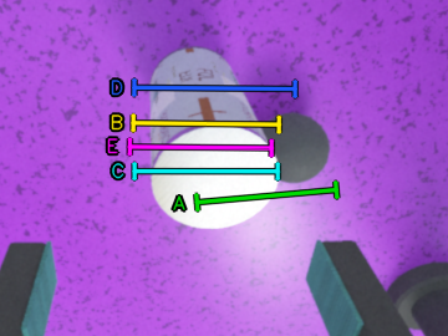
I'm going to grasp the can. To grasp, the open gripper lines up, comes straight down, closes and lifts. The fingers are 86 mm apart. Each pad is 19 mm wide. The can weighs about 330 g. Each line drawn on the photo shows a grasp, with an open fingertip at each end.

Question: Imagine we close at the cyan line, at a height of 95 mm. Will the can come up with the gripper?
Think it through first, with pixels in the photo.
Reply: Open fingertips: [134, 171] and [277, 171]
Way in: clear.
The fingers overlap it by 27 mm from their tips.
Width at the pads: 64 mm
Once gripped, the pads press on it about 10° from head-on.
Weight: about 330 g
Center of mass: [201, 124], 13 mm horizontally from the middle of where it's gripped
The pads can hold that.
Answer: Yes.
